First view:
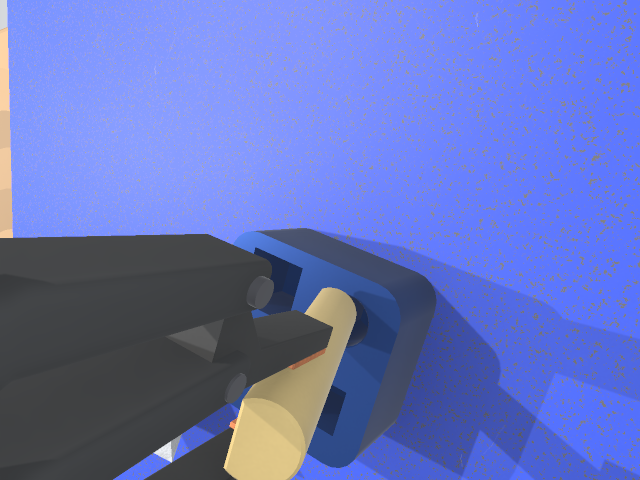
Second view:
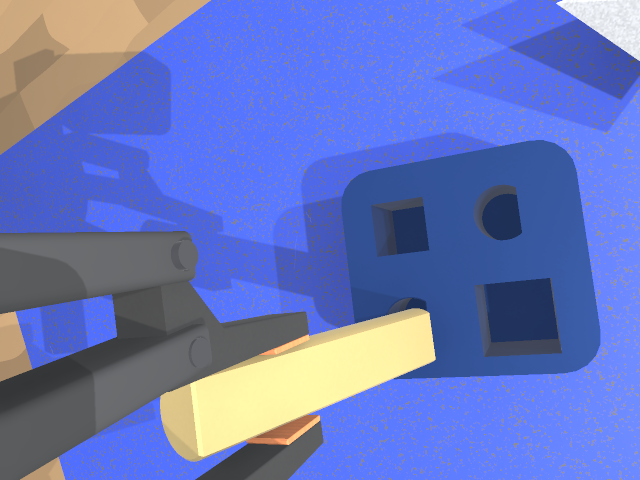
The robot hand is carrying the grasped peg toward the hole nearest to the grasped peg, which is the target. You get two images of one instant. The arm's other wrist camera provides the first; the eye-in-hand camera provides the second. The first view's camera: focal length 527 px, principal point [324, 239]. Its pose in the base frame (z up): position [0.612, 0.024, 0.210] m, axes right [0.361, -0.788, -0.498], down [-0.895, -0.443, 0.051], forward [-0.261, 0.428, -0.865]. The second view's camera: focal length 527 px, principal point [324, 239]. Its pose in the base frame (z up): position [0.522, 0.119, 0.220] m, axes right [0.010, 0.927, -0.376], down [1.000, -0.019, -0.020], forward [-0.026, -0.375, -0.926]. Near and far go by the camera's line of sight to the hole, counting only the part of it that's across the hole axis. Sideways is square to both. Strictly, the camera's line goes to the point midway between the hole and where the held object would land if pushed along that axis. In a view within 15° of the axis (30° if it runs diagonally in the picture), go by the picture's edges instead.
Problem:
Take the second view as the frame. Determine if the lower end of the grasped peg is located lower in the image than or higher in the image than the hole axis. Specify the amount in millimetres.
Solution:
lower, 2.2 mm
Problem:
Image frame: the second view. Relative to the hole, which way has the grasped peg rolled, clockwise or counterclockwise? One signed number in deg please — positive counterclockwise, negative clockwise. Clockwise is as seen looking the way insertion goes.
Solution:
0
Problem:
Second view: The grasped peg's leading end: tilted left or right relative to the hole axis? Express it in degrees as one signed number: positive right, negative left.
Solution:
20
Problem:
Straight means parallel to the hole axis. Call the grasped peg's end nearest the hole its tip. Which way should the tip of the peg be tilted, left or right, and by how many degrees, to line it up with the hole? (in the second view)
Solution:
Left, 20 degrees
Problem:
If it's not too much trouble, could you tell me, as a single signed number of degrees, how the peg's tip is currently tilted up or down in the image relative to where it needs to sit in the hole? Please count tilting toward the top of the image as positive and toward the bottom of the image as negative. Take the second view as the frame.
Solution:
+4°
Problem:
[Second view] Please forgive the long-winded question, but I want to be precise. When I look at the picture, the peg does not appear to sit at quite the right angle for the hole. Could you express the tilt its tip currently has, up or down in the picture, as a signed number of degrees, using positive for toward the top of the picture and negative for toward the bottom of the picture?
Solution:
+4°
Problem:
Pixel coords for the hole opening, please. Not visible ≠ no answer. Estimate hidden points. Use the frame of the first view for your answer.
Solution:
[344, 320]
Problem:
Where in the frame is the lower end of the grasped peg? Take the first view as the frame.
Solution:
[330, 312]
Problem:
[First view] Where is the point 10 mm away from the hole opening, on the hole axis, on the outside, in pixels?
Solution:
[329, 326]
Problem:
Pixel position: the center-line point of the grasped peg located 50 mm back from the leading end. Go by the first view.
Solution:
[297, 372]
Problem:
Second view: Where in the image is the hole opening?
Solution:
[411, 325]
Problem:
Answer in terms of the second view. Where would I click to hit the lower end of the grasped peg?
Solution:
[419, 335]
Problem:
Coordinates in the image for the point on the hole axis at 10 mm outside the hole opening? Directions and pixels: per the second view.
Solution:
[404, 330]
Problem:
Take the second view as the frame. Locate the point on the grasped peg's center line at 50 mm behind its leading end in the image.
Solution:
[302, 375]
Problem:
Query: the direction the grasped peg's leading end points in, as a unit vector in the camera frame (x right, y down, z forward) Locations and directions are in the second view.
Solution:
[0.67, -0.05, 0.74]
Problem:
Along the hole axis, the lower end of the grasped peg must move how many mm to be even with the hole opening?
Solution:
4.9 mm
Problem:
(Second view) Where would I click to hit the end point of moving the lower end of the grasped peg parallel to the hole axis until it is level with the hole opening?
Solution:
[423, 333]
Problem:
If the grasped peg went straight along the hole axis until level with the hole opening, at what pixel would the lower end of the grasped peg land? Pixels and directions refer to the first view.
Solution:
[338, 309]
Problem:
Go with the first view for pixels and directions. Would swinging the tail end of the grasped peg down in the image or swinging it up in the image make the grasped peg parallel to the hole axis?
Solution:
up
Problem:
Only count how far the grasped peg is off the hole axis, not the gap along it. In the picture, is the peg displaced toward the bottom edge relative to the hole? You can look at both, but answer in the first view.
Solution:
No
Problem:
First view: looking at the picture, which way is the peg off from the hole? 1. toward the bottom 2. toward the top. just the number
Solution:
2
